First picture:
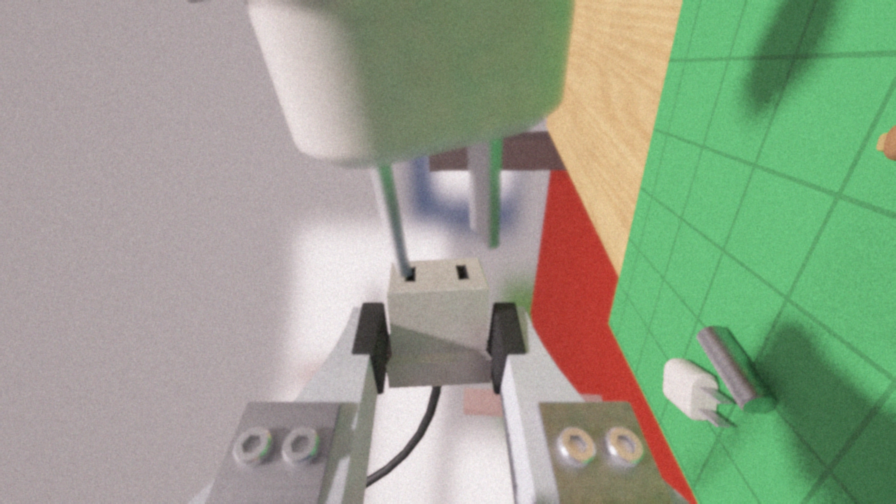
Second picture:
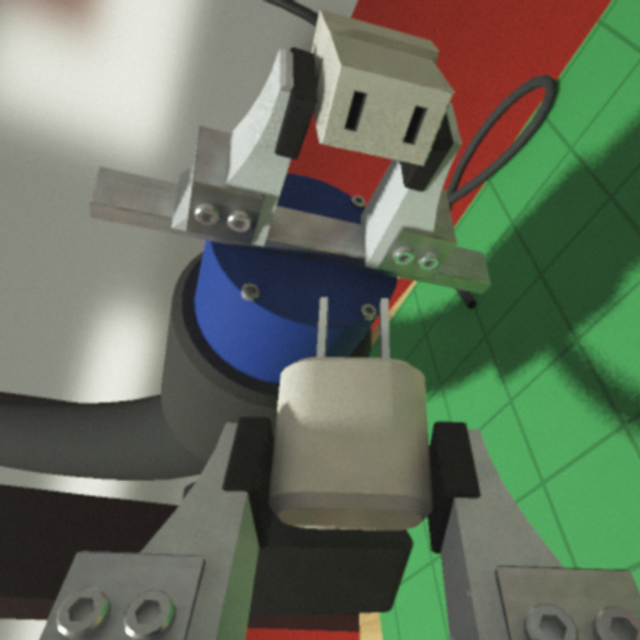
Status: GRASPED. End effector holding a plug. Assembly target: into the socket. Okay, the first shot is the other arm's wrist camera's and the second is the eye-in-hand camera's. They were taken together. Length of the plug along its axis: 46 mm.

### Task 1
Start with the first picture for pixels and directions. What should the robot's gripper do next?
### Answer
Tilt the plug's rear end 4 deg right and 13 deg away from the camera, pivoting on its tip. Turn it 16 deg clockwise, as seen from its rear end. Shift the plug 1.3 mm left and 31.4 mm away from the camera. Then push it straight in.
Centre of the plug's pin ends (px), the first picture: [443, 250]
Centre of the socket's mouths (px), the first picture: [436, 273]
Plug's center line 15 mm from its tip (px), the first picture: [432, 148]
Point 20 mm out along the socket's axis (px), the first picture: [434, 193]
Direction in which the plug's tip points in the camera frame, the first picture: [0.09, 0.77, 0.64]
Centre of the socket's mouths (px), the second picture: [385, 118]
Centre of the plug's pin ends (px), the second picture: [354, 305]
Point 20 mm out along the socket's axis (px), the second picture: [405, 166]
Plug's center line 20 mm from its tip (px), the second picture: [352, 387]
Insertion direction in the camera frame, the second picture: [-0.11, -0.74, 0.67]
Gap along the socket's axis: 21.1 mm
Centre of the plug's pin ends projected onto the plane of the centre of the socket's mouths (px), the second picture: [342, 248]
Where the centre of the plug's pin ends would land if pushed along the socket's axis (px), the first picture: [444, 365]

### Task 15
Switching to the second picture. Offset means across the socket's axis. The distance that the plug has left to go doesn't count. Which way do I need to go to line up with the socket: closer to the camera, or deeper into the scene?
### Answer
Closer to the camera.

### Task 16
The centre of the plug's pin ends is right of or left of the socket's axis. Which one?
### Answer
Left

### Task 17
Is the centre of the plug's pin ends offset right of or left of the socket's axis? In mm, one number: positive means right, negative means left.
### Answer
-16.8
